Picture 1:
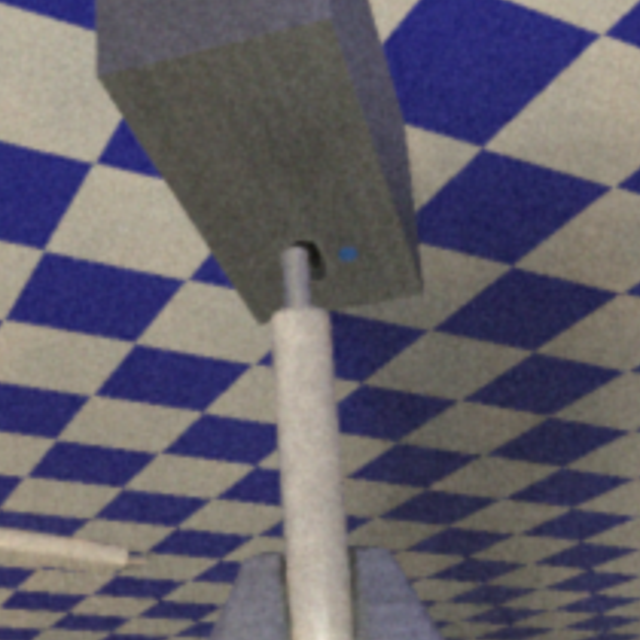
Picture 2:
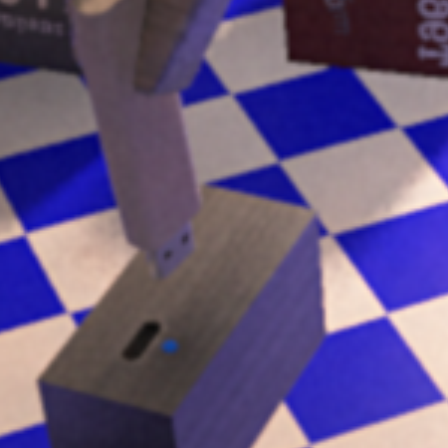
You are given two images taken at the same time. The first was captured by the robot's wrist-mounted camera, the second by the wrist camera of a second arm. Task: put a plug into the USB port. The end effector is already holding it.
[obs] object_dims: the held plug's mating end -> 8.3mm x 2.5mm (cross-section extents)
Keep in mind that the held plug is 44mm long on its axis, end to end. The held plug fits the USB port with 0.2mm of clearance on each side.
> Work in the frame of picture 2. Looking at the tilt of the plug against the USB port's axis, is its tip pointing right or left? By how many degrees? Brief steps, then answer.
Tip at [173, 261]
30 mm back along its center line: [132, 84]
If it were straight, that would be at [147, 71]
The difference has a component of 16.3 px left
At about 8.03 px/mm, that's 16.3 / 8.03 = 2.0 mm
Its back end leans asin(2.0 / 30) = 4° that way, so its tip points right
So: Right, 4°
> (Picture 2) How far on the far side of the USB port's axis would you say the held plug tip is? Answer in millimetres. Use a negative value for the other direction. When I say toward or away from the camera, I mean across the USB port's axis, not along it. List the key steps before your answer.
Picture 2: tip at [173, 261], USB port at [141, 340]
Picture 1: tip at [295, 264], USB port at [310, 260]
Let g be the gap along the axis, d the offset away from picture 2's camera, and s the offset to the right in picture 2
s ≈ 5.8 mm
In picture 2 it looks 10.0 mm out along the axis: 0.77 g + 0.64 d - 0.01 s = 10.0
In picture 1 it looks 0.3 mm out along the axis: 0.86 g - 0.37 d - 0.36 s = 0.3
Solving: g = 6.3 mm, d = 8.2 mm
So: 8.2
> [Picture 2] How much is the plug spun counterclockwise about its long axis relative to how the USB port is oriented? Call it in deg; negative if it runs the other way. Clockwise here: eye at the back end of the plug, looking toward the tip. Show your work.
Across its tip, its midline runs from [154, 279] to [192, 243]
Matched to the USB port, that would run from [160, 281] to [186, 242]
So it's rolled about 13° clockwise
So: -13
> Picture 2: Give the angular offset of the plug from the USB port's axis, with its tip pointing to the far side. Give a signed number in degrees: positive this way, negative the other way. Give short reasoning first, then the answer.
Tip at [173, 261]
30 mm back along its center line: [132, 84]
If it were straight, that would be at [147, 71]
The difference has a component of 9.8 px to the near side
At about 4.48 px/mm, that's 9.8 / 4.48 = 2.2 mm
Its back end leans asin(2.2 / 30) = 4° that way, so its tip points to the far side
So: 4
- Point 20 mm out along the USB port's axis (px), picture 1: [322, 428]
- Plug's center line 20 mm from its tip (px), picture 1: [309, 458]
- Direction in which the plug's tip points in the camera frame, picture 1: [-0.06, -0.97, 0.25]
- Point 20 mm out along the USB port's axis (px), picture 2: [122, 221]
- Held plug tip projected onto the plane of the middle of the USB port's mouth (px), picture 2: [178, 297]
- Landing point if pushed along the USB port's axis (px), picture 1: [291, 210]
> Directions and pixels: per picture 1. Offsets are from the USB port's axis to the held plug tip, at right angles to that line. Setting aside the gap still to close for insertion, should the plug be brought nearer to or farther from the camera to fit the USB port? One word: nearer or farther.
farther
